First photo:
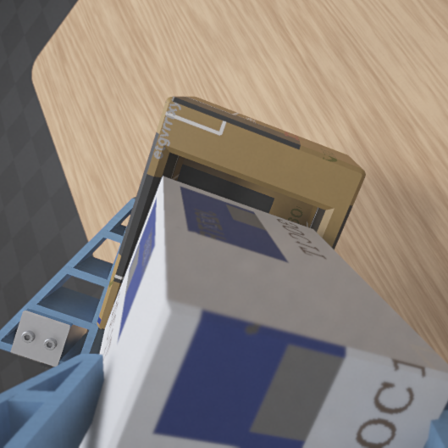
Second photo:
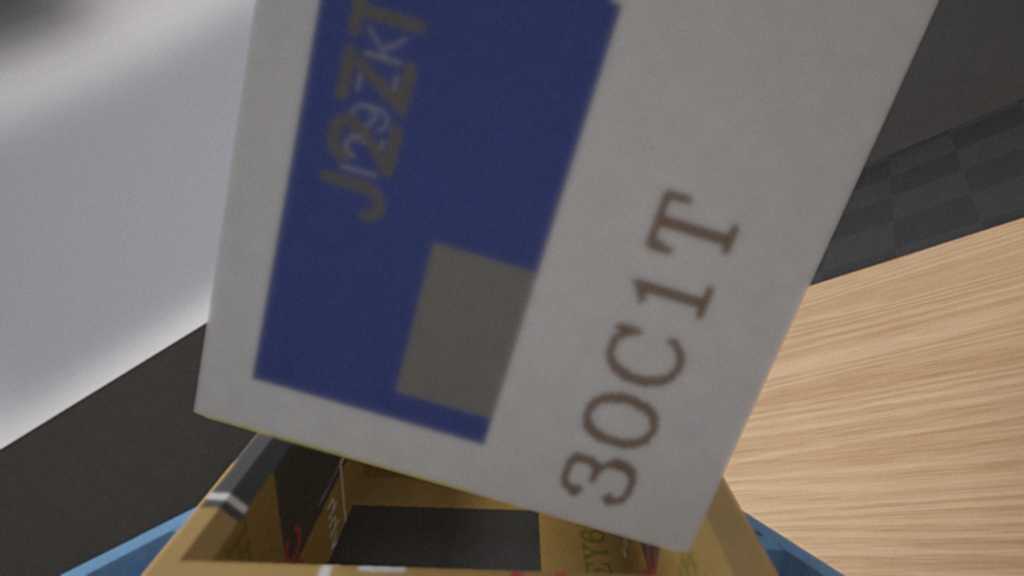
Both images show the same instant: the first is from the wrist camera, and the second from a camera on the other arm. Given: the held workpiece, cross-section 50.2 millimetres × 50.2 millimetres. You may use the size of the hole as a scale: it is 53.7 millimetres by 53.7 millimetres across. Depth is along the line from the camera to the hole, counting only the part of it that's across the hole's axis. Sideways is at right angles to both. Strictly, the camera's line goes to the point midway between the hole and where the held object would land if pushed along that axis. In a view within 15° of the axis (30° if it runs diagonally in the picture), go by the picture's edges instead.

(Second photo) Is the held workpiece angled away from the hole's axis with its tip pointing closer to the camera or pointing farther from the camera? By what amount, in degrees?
closer, 2°
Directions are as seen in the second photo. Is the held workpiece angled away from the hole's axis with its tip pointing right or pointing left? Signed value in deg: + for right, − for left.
-15
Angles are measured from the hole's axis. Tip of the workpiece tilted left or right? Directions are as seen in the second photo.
Left
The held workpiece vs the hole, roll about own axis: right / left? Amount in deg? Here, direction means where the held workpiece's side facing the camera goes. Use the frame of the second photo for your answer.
left, 3°
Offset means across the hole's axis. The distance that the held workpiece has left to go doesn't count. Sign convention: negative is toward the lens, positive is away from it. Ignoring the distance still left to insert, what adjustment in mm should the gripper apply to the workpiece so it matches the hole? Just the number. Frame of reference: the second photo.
3.6
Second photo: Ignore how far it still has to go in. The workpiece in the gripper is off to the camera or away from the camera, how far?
To the camera, 3.6 mm.
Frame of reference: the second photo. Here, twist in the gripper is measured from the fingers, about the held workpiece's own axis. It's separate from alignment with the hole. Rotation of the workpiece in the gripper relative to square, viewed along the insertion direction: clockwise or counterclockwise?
Clockwise
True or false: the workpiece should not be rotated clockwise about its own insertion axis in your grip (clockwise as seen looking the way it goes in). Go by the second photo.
True
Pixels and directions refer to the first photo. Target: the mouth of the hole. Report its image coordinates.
(221, 257)
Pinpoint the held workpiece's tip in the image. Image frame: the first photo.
(212, 275)
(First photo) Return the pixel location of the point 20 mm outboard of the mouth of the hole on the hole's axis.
(211, 281)
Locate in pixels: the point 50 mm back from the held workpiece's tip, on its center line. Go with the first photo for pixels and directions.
(237, 371)
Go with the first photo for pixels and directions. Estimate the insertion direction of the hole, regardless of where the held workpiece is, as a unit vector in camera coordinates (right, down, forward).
[0.00, -0.23, 0.97]
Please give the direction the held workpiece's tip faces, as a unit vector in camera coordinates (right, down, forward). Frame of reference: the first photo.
[-0.25, -0.26, 0.93]
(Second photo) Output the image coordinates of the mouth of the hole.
(477, 418)
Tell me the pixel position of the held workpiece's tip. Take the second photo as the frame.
(472, 383)
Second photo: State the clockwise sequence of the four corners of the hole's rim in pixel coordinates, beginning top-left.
(354, 342), (619, 349), (709, 562), (208, 547)
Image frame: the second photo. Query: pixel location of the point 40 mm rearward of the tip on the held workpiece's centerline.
(556, 100)
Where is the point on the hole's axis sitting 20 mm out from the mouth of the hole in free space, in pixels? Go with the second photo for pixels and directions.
(477, 296)
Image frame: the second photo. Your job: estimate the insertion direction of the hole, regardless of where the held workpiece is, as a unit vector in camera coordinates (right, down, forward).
[-0.02, 0.95, 0.31]
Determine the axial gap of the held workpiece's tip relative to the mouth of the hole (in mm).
8.1 mm
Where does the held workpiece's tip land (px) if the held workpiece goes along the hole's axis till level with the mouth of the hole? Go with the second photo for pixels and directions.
(472, 431)
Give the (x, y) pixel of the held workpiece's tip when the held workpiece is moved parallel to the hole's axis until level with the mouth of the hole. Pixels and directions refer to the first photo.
(216, 266)
